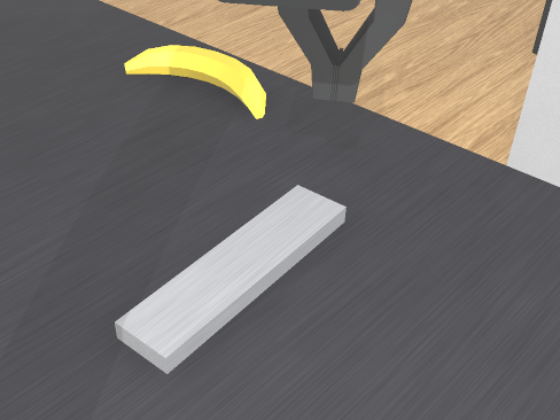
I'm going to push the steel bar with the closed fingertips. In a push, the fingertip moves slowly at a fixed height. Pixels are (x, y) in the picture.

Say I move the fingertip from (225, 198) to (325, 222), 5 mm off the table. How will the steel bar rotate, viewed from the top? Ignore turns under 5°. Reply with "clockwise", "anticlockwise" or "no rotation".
clockwise
